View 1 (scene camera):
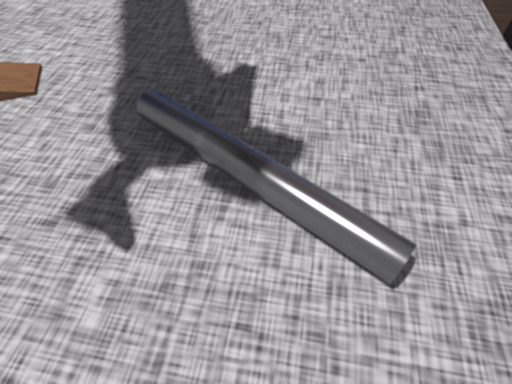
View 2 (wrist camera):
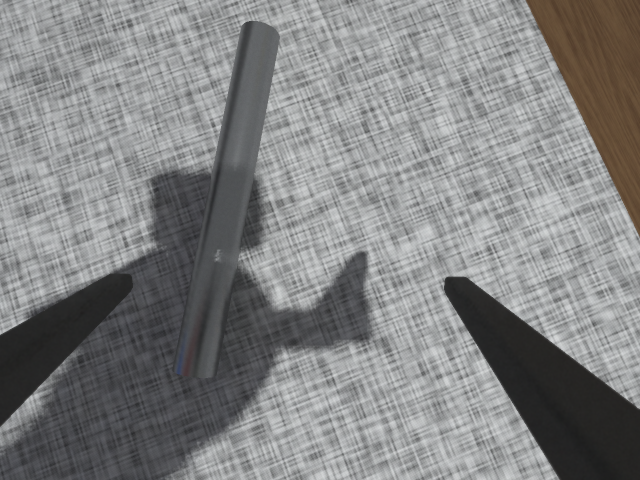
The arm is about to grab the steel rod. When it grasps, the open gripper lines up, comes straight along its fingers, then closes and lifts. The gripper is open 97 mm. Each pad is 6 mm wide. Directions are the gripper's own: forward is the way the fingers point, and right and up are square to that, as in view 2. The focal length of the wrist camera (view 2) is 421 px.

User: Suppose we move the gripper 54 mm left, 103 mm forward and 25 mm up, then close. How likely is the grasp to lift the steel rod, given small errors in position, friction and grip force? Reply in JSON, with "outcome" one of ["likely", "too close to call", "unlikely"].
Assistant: {"outcome": "too close to call"}
